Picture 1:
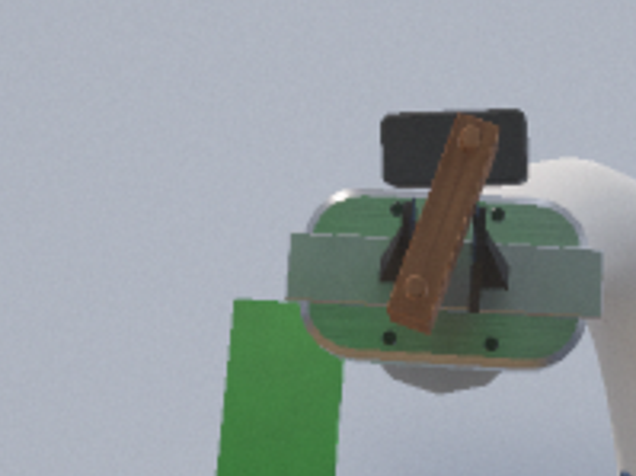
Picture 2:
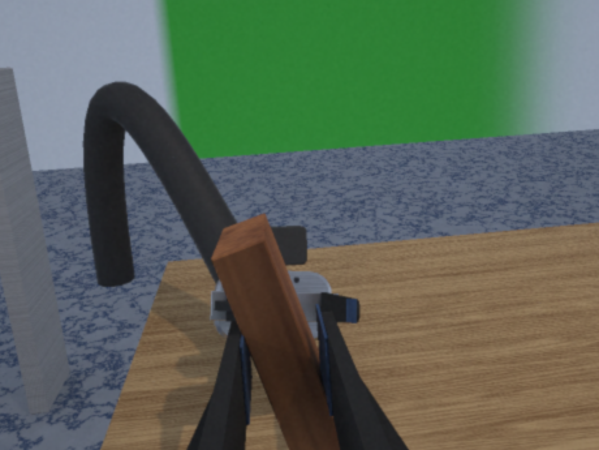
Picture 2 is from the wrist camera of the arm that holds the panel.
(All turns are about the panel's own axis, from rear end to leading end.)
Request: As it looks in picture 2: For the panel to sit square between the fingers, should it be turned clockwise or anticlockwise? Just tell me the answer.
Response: clockwise
